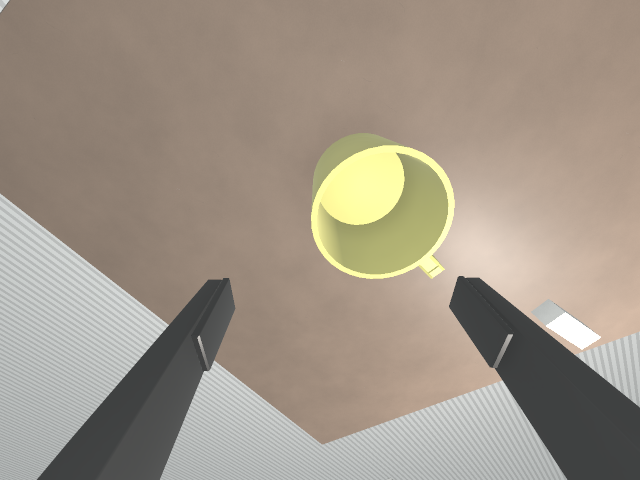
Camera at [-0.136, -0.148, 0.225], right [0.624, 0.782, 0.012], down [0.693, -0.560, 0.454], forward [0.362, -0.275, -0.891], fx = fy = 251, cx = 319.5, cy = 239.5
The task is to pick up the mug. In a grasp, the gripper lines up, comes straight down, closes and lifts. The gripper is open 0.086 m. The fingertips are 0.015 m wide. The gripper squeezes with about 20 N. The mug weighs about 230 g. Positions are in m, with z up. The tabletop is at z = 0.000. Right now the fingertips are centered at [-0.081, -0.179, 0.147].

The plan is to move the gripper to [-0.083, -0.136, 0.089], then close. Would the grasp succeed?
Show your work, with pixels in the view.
Open fingertips: [316, 183] and [473, 182]
Their height above the table: 0.089 m
Way in: clear.
Between the pads: nothing. They close 0.003 m short of it.
Answer: No

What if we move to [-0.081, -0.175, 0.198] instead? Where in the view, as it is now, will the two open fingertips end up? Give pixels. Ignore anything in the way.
[171, 445] and [589, 439]

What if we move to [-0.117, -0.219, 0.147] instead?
[91, 287] and [317, 286]

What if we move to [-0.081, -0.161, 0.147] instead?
[266, 268] and [497, 266]

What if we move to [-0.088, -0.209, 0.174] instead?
[124, 381] and [395, 378]
